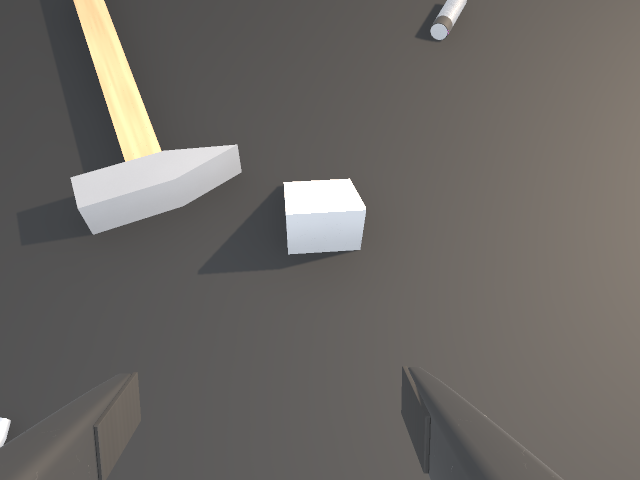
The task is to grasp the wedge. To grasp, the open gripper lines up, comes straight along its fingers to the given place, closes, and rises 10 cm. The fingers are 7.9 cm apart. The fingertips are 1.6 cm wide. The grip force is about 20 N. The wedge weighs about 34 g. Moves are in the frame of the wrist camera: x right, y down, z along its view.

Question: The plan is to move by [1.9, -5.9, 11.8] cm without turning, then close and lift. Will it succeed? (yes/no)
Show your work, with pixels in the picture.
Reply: Open fingertips: [253, 216] and [402, 214]
Their height above the table: 1.7 cm
Way in: clear.
The fingers overlap it by 2.1 cm from their tips.
Width at the pads: 3.9 cm
Once gripped, the pads press on it head-on.
Weight: about 34 g
Center of mass: [322, 212]
The pads can hold that.
Answer: yes
